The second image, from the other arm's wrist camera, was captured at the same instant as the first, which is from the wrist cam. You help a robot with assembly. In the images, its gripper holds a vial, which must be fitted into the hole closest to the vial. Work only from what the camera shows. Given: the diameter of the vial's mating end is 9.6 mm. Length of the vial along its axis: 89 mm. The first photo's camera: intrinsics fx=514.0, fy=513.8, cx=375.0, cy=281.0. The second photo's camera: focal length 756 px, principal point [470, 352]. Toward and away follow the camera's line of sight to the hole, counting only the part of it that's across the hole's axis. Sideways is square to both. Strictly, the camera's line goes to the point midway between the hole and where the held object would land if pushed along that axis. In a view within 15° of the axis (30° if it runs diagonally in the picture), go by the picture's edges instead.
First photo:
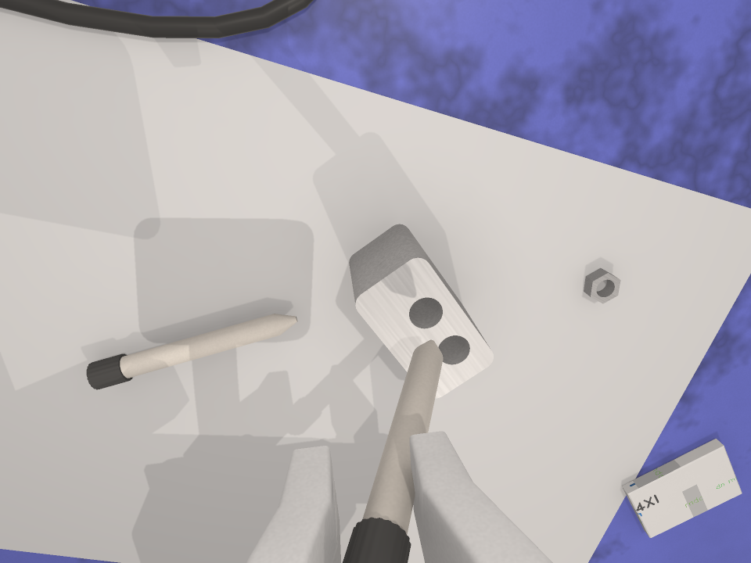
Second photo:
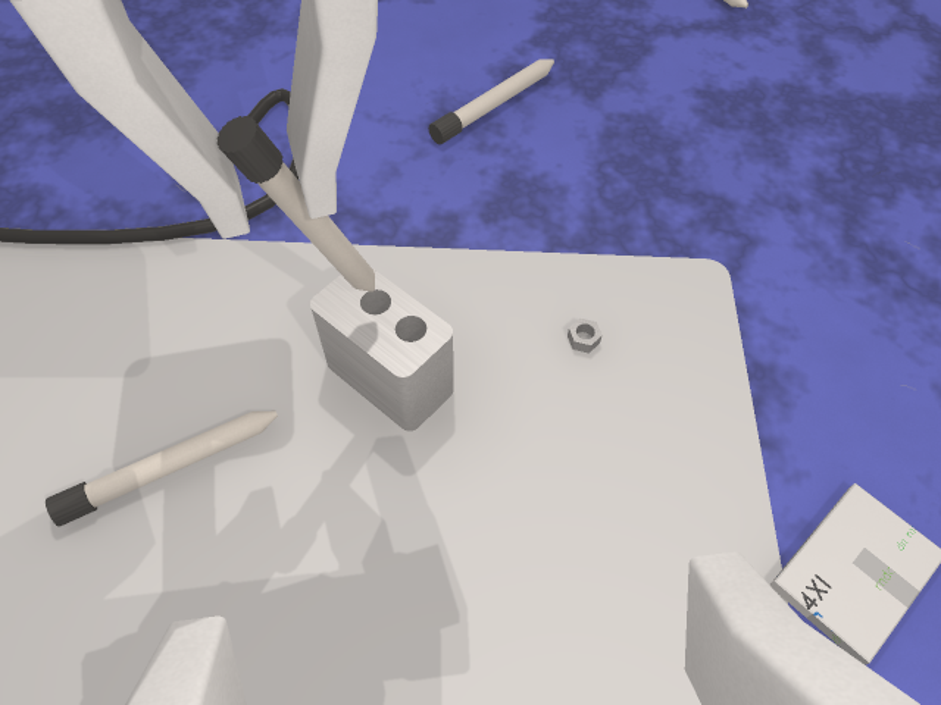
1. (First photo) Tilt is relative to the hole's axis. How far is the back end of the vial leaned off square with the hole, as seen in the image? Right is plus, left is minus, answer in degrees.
-18.8°
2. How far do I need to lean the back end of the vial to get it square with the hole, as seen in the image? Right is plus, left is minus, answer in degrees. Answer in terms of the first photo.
18.8°
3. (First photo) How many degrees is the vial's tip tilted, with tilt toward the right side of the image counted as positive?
18.8°
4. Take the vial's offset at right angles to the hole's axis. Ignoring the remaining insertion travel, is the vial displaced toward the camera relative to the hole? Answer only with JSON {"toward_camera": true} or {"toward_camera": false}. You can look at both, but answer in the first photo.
{"toward_camera": false}
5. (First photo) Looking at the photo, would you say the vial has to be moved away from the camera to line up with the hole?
No
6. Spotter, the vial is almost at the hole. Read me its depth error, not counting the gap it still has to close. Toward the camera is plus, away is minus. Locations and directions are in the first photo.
-3.6 mm
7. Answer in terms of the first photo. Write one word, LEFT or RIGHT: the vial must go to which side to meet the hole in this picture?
RIGHT
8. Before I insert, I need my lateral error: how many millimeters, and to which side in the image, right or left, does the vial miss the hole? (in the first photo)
2.3 mm, left
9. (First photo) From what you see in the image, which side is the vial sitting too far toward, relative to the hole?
The left
